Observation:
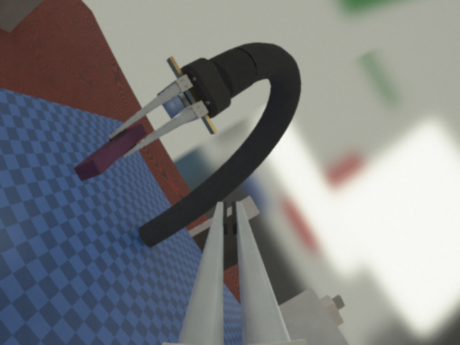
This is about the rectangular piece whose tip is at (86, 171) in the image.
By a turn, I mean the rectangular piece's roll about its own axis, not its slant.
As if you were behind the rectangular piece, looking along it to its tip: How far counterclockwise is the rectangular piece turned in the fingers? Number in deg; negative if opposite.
9
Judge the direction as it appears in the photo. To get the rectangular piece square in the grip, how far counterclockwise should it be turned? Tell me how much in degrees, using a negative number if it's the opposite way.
9
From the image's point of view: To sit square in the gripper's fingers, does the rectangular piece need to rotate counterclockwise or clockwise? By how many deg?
Counterclockwise, 9°
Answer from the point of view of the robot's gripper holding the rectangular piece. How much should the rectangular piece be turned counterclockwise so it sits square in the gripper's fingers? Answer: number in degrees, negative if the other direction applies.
-9
